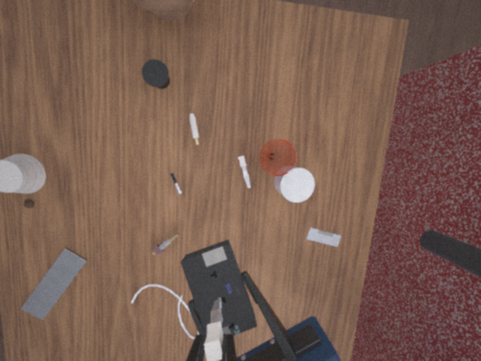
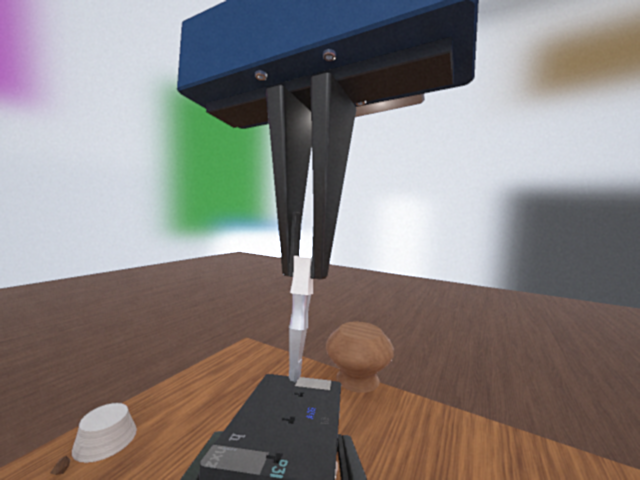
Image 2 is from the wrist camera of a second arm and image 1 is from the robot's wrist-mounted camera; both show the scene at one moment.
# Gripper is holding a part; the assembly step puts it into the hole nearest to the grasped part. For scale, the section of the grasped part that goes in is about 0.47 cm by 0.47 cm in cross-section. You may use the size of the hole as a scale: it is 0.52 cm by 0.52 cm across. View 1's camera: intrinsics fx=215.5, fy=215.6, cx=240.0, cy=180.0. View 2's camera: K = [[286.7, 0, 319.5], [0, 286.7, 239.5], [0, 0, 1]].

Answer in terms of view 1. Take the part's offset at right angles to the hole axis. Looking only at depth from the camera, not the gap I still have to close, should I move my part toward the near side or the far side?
Toward the far side.

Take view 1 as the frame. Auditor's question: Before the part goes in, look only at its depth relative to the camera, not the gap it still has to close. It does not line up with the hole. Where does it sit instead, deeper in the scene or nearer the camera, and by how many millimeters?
Nearer the camera, 7 mm

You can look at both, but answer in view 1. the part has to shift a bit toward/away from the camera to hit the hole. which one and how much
away, 7 mm

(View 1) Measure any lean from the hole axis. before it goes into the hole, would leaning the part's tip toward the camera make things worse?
no

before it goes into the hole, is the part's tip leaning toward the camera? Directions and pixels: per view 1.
no

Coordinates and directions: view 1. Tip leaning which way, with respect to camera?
Away from the camera.

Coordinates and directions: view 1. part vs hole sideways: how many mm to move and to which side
3 mm, right
